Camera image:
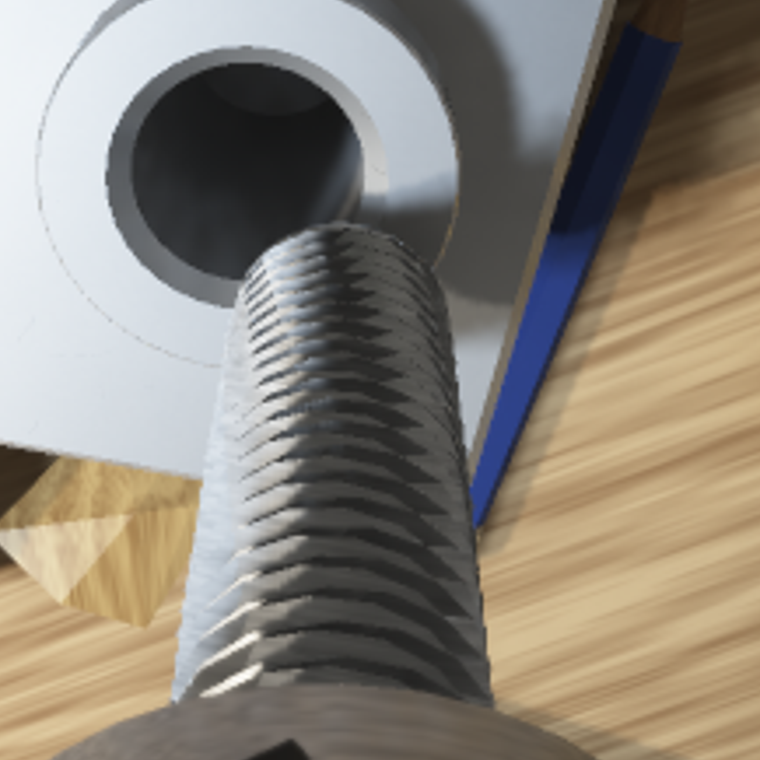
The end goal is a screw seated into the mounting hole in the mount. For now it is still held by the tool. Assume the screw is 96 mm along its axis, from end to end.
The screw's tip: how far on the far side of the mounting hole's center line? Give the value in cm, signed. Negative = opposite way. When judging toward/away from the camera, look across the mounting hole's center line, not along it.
1.23

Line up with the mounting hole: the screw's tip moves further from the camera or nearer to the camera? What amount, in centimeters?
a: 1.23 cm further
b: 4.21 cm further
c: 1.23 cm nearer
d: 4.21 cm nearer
c

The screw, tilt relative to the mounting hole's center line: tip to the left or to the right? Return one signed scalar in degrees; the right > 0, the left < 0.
0

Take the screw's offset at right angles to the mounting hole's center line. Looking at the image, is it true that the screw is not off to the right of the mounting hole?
No

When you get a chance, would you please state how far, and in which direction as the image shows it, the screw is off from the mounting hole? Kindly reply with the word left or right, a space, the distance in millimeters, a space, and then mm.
right 9.4 mm

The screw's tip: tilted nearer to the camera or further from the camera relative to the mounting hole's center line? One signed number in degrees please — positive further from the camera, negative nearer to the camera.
0

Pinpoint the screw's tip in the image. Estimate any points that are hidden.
(339, 318)

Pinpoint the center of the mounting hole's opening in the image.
(246, 182)

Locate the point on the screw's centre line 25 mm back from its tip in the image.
(337, 455)

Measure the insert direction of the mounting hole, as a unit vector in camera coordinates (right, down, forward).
[0.01, -0.58, 0.82]

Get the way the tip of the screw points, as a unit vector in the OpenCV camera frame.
[0.01, -0.58, 0.82]

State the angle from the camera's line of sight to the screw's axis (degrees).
25

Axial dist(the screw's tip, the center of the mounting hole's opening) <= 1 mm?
yes

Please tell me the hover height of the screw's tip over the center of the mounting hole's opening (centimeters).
0.01

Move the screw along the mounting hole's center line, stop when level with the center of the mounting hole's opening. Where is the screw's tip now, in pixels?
(339, 317)

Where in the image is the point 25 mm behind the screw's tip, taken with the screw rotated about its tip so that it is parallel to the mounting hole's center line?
(337, 455)

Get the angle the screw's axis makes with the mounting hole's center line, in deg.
0
